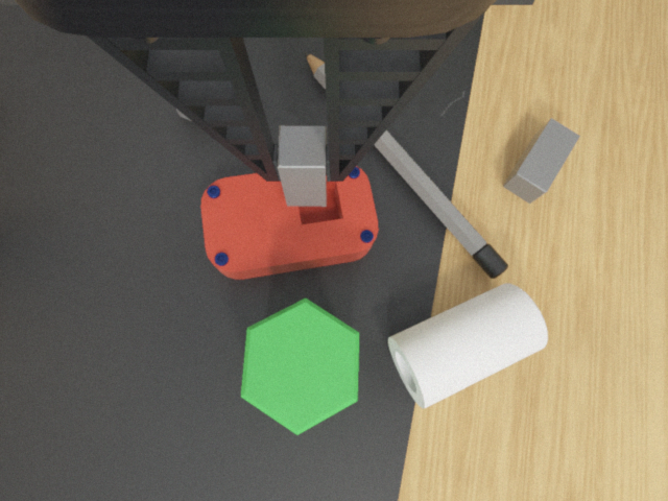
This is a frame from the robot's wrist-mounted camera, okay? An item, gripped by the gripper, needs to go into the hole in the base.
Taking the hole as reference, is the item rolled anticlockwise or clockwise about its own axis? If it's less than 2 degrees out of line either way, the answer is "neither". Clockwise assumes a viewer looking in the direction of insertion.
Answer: Clockwise
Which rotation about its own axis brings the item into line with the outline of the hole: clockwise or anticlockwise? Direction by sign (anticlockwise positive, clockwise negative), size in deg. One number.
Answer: +10
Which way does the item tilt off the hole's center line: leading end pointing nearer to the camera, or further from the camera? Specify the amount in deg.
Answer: Nearer, 1 degree
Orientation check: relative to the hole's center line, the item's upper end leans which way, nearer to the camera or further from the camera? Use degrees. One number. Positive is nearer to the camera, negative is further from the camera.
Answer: -1
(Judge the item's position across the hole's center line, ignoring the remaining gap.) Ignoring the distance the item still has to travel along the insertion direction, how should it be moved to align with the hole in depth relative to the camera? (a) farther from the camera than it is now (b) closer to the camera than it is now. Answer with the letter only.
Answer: b
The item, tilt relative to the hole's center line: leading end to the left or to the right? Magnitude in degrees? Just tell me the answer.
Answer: Right, 3 degrees
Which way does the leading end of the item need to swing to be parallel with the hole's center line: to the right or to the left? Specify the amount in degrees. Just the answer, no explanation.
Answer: Left, 3 degrees
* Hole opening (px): [319, 201]
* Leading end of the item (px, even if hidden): [307, 188]
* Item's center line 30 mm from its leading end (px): [302, 150]
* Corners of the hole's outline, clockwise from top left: [294, 185], [335, 179], [343, 218], [301, 224]
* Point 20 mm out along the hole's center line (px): [320, 181]
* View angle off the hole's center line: 20 degrees
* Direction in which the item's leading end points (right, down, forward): [-0.02, 0.29, 0.96]
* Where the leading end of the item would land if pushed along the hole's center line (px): [307, 195]
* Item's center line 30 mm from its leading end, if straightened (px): [306, 152]
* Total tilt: 3 degrees
